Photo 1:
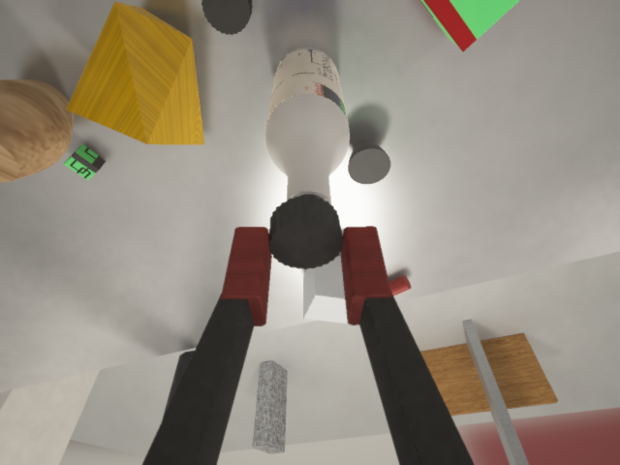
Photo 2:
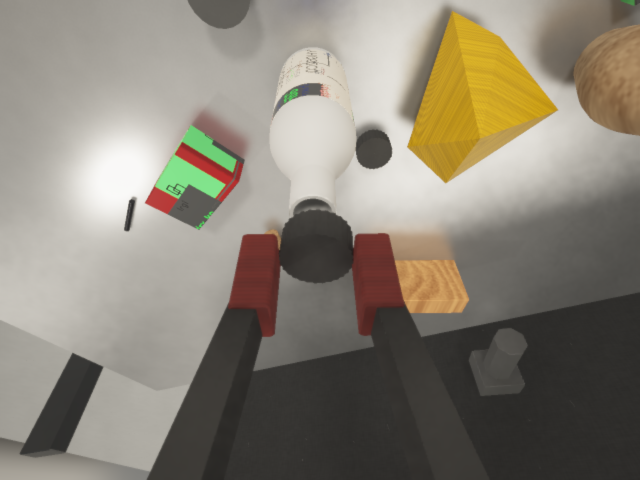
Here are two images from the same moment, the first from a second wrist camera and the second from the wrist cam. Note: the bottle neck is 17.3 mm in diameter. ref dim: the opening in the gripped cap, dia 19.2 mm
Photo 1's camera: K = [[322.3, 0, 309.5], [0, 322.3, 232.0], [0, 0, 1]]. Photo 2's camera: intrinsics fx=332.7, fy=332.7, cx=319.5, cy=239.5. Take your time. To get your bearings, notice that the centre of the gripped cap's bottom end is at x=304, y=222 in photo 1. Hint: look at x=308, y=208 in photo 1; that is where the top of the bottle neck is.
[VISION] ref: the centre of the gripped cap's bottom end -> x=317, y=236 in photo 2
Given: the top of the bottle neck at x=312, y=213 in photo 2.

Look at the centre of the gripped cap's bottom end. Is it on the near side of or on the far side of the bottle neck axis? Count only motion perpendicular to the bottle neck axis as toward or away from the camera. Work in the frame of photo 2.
far side
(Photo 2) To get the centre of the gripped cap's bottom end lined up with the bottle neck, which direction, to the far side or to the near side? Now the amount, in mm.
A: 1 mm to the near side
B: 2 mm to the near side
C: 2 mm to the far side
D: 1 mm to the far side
B
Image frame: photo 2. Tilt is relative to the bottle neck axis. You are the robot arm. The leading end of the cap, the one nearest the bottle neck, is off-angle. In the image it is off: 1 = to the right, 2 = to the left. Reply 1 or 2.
1
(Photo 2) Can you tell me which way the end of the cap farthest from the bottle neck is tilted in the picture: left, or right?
Left
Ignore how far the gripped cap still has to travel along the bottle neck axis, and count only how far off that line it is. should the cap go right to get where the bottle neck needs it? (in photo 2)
no
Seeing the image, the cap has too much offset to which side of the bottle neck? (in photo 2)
The right
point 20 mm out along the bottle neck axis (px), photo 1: x=309, y=249
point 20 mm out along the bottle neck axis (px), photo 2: x=312, y=256
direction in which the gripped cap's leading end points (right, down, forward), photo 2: [0.04, -0.72, 0.70]
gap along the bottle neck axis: 9 mm
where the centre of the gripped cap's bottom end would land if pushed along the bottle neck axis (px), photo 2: x=317, y=217
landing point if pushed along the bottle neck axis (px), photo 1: x=304, y=204
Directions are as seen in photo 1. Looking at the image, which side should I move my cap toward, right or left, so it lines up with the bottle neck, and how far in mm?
Right, 2 mm
